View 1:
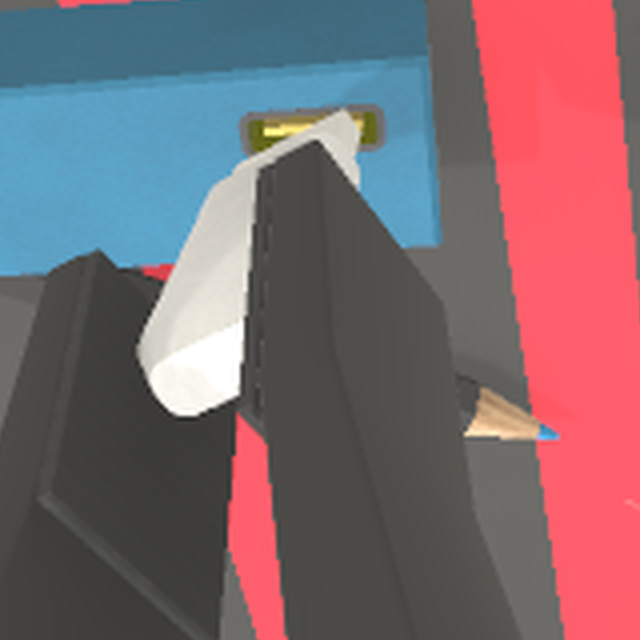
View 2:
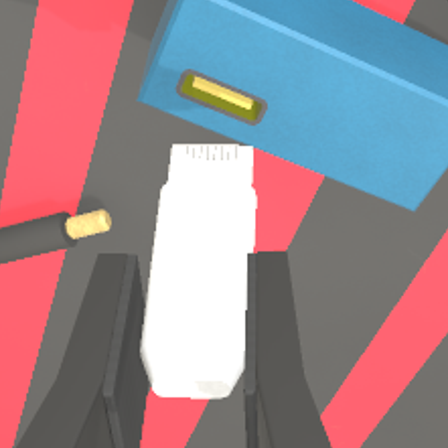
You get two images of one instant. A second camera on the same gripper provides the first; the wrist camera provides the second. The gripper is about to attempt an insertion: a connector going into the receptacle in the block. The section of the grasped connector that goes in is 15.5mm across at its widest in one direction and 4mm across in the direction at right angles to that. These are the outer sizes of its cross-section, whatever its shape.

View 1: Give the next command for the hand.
Tilt the connector's tail end 6 degrees right and 8 degrees farther from the camera, pivoting on its leading end. Turn it 26 degrees clockwise, as seen from its tail end. Shift the connector 1.6 mm right and 4.1 mm farther from the camera. Then push it straight in.

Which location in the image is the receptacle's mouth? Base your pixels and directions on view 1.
(312, 131)

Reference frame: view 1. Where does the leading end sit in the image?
(297, 151)

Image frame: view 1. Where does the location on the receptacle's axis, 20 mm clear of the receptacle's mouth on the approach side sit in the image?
(306, 218)

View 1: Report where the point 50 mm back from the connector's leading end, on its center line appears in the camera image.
(221, 357)

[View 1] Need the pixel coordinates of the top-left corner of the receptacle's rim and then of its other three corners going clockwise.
(245, 120), (375, 110), (379, 143), (251, 152)

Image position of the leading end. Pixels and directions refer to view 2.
(212, 151)

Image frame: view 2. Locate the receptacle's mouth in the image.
(222, 97)

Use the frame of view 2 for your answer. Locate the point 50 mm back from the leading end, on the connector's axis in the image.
(192, 376)

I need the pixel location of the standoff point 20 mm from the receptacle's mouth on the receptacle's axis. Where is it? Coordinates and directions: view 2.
(214, 159)

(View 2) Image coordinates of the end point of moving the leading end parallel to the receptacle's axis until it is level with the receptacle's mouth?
(217, 116)

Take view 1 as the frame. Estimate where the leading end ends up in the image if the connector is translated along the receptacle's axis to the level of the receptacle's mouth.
(302, 101)

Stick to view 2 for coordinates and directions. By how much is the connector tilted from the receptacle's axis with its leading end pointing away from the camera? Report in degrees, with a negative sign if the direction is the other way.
-10

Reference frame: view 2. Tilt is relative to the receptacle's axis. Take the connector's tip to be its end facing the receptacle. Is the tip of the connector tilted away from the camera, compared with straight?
No

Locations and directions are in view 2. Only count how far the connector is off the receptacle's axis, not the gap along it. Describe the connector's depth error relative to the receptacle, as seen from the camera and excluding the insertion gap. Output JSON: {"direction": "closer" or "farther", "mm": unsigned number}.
{"direction": "farther", "mm": 4.4}
